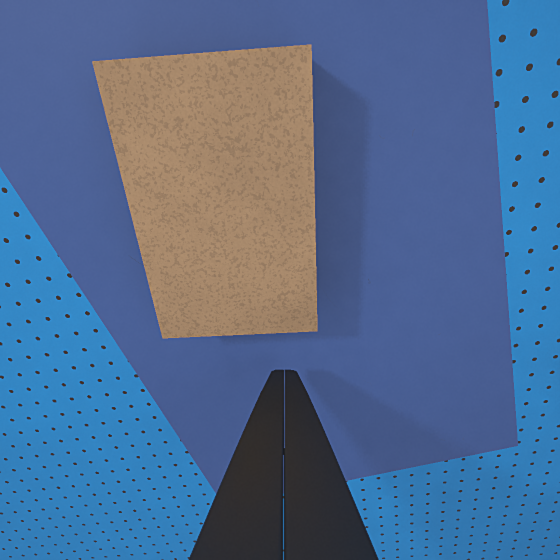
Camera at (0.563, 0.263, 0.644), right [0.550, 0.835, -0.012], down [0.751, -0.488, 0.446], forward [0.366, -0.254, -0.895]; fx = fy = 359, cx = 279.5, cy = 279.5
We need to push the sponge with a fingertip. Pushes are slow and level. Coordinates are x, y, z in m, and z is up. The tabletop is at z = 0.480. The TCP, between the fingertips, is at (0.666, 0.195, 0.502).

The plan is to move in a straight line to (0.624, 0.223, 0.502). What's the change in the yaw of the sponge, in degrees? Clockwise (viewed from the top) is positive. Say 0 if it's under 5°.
-6
